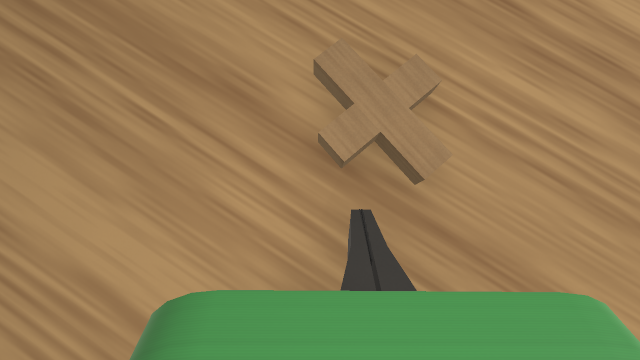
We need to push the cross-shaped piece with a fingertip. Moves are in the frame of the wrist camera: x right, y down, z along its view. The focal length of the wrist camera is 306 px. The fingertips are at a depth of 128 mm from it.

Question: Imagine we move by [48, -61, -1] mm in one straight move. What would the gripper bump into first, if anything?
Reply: The cross-shaped piece

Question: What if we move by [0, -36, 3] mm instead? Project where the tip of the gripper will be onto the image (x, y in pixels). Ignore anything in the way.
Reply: [358, 139]

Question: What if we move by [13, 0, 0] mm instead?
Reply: [389, 223]

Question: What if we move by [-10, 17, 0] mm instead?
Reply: [335, 264]

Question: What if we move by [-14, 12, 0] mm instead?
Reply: [326, 252]

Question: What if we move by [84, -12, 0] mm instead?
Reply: [560, 194]
